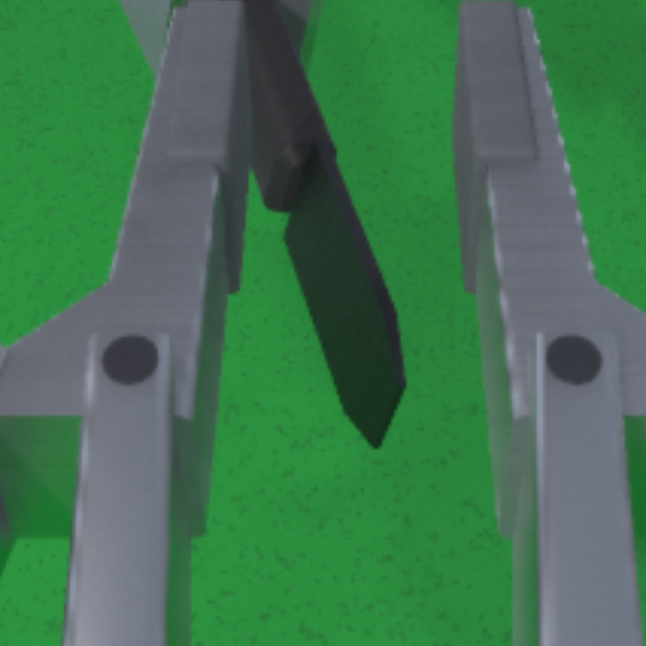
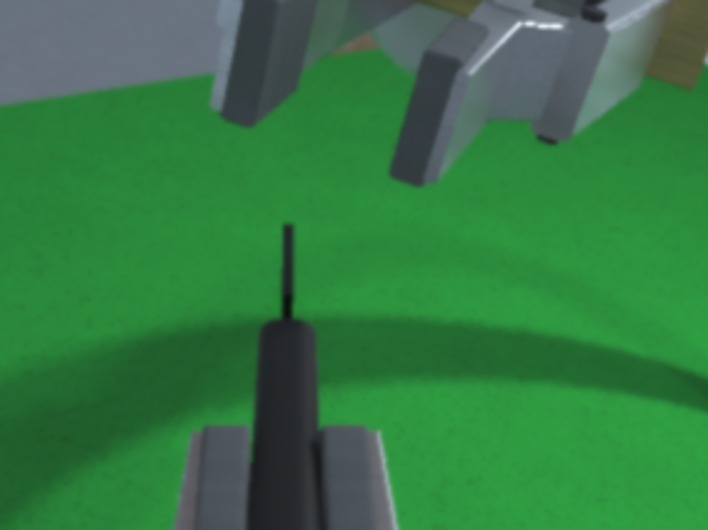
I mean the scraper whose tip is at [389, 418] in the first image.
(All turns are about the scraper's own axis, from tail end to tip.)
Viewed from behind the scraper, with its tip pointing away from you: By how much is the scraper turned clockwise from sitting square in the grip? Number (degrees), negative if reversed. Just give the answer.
0

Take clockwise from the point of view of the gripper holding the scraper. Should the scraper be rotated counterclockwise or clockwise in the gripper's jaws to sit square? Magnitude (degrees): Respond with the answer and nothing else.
0°

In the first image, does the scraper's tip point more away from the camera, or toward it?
Toward
